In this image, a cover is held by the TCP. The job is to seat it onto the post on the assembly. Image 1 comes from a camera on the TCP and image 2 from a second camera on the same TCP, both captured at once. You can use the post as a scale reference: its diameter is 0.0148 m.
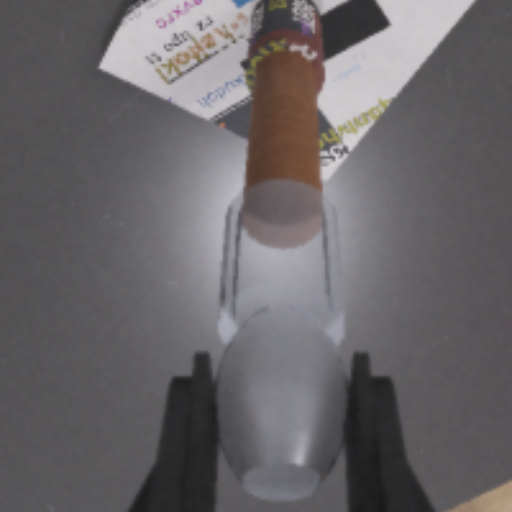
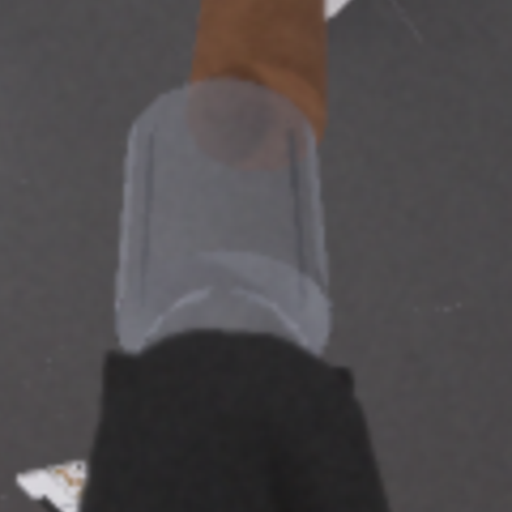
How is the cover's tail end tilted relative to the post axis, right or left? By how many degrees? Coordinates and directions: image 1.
1° right

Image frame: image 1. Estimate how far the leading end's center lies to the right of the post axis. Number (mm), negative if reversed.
-0.1

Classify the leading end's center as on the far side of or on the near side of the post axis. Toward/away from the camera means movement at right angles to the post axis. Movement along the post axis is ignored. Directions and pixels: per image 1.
near side

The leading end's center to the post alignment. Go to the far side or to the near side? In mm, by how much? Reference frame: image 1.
3.2 mm to the far side

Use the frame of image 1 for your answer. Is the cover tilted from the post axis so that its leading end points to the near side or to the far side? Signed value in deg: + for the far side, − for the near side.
-4
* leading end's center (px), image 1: [281, 222]
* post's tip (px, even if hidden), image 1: [282, 217]
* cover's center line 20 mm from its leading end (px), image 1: [281, 309]
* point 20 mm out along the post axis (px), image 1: [281, 292]
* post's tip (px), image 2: [255, 119]
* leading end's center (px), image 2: [221, 151]
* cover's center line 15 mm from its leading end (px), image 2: [222, 256]
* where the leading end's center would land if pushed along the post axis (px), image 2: [225, 116]
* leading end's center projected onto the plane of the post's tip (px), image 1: [281, 202]

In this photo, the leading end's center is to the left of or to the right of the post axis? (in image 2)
left

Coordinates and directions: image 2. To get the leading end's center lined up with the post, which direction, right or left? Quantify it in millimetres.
3.2 mm right
